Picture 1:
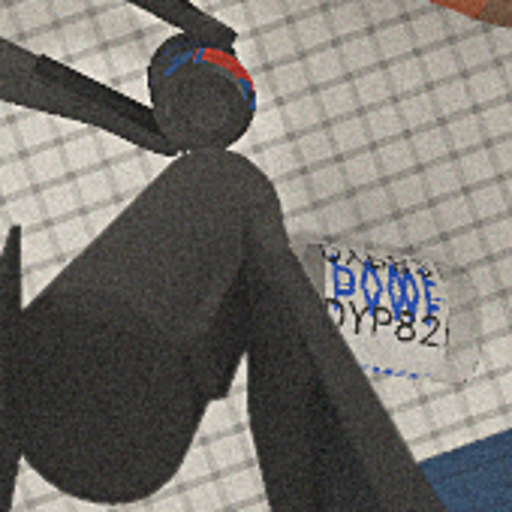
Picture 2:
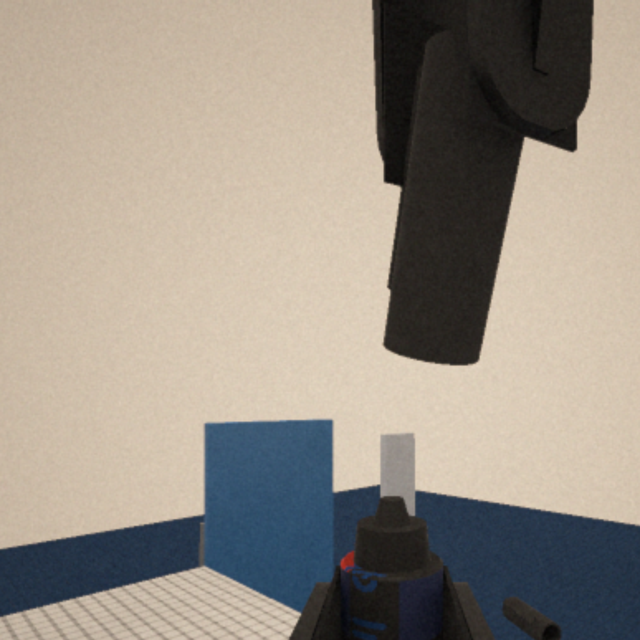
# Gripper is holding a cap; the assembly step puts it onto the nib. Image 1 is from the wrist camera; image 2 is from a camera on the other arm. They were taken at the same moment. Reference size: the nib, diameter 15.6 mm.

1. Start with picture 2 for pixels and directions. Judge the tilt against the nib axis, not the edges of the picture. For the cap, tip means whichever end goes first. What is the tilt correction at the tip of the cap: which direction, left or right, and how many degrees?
Right, 9°

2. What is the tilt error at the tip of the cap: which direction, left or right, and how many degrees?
Left, 9°

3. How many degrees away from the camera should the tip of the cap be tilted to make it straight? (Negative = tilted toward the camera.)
-16°

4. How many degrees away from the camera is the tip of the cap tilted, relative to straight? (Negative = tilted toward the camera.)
16°

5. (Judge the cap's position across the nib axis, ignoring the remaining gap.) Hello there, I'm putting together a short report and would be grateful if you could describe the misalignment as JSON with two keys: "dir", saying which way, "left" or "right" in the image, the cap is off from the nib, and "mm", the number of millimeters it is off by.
{"dir": "right", "mm": 7.9}

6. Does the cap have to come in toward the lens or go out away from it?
in

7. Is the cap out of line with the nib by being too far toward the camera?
No
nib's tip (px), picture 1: (210, 115)
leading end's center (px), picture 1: (216, 213)
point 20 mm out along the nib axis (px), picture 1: (222, 143)
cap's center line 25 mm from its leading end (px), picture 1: (172, 278)
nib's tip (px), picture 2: (391, 498)
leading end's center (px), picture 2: (430, 352)
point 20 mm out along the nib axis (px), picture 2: (391, 399)
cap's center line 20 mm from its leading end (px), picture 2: (448, 252)
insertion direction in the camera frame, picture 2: [0.00, 1.00, 0.01]
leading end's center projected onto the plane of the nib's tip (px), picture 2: (430, 496)
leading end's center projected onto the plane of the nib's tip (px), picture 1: (199, 159)

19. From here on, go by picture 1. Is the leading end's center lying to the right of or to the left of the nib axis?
left

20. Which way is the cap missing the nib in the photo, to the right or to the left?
It's missing it to the left.

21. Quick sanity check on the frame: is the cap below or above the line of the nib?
Below

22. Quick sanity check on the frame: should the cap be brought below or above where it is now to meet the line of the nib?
Above
